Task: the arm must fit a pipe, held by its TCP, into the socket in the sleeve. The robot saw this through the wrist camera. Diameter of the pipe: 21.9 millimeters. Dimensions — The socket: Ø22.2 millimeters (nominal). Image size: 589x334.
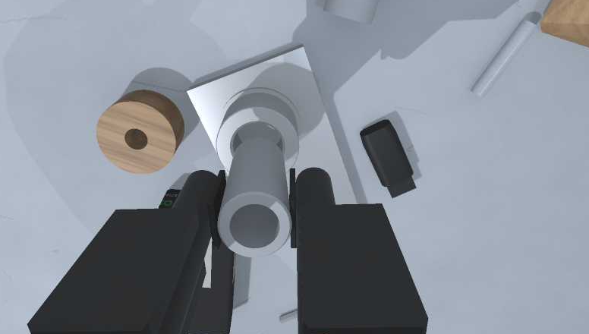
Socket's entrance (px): [257, 147]
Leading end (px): [258, 162]
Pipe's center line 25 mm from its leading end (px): [257, 185]
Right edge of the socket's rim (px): [282, 150]
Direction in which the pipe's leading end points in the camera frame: [-0.05, -0.34, 0.94]
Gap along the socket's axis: 9.1 mm
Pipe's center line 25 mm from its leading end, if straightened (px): [255, 191]
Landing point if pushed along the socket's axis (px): [259, 153]
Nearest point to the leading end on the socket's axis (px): [256, 155]

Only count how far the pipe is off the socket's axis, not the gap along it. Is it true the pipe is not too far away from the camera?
No

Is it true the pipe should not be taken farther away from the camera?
Yes

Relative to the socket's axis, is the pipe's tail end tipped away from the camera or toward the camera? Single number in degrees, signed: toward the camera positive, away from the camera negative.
6

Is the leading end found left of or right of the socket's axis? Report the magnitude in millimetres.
Right, 1.1 mm

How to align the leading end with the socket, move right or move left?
Left

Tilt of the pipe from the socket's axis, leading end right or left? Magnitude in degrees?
Left, 1°
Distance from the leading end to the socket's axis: 3.1 mm
